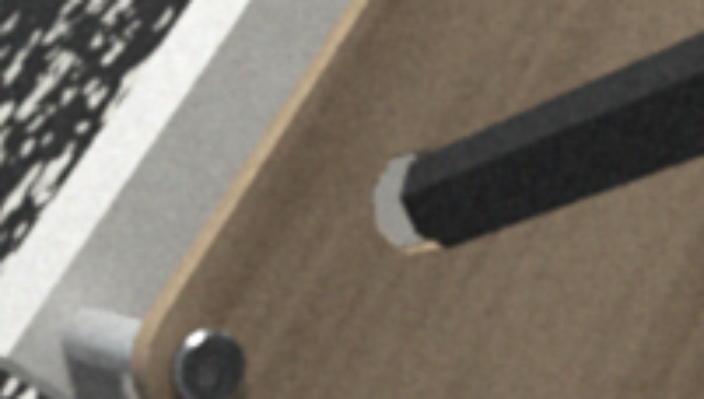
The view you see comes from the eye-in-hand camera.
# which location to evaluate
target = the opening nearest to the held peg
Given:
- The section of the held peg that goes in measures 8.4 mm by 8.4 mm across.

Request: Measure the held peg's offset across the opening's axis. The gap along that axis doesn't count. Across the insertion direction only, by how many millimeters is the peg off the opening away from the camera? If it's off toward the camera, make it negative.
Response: -1.3 mm

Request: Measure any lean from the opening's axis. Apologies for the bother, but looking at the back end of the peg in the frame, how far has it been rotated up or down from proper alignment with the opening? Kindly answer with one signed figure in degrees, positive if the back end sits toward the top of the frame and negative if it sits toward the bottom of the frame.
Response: +14.1°

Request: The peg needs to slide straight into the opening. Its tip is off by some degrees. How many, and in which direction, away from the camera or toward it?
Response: 2.6 degrees, toward the camera.

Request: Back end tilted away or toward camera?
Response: away

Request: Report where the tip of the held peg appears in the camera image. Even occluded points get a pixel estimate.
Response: [443, 198]

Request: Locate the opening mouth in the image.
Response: [417, 201]

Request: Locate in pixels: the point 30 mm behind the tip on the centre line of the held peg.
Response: [655, 112]

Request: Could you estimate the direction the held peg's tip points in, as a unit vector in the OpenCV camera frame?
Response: [-0.62, 0.32, 0.72]

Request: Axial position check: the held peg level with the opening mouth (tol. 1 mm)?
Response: No

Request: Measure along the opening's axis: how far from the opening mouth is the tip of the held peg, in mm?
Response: 6.9 mm

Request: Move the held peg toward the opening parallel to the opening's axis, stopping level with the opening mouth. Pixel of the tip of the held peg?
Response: [405, 196]

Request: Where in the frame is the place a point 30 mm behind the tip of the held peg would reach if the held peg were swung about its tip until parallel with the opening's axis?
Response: [643, 209]
